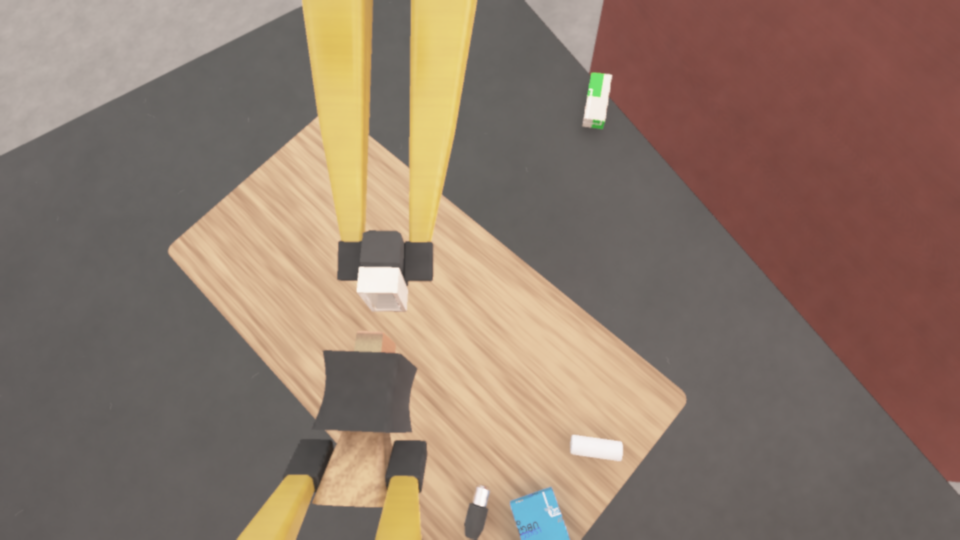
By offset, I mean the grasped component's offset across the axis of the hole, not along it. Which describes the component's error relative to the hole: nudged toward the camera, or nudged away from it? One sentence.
It's nudged toward the camera.
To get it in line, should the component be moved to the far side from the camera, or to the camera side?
To the far side from the camera, 4.7 mm.
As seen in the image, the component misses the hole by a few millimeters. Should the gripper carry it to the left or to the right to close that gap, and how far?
To the right, 1.1 mm
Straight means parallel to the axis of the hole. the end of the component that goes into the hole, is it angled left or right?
right
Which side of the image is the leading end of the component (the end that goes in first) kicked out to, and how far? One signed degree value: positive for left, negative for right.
-2°
